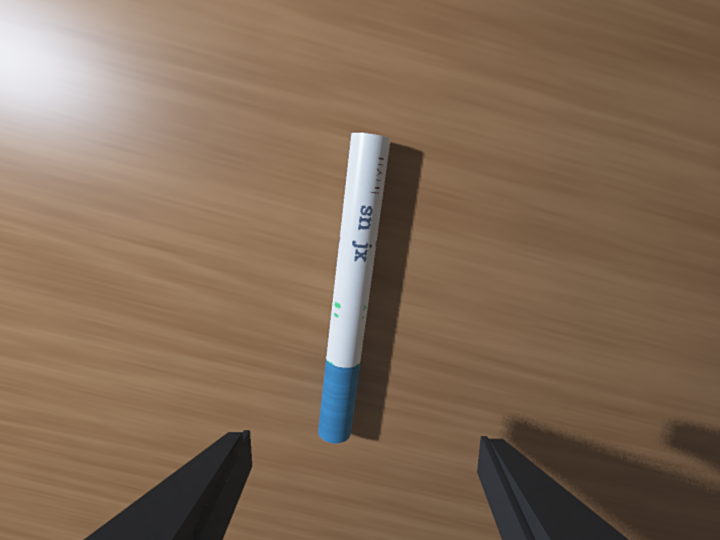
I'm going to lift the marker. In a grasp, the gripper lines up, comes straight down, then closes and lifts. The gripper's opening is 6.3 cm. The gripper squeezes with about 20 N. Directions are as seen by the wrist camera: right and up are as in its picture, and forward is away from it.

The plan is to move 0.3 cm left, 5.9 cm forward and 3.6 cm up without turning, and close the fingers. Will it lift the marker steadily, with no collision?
No

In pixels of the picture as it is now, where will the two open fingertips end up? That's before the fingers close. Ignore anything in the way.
(283, 302) and (428, 304)

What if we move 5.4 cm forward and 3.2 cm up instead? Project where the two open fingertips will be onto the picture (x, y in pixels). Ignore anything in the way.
(288, 312) and (437, 315)

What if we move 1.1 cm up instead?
(251, 409) and (478, 415)
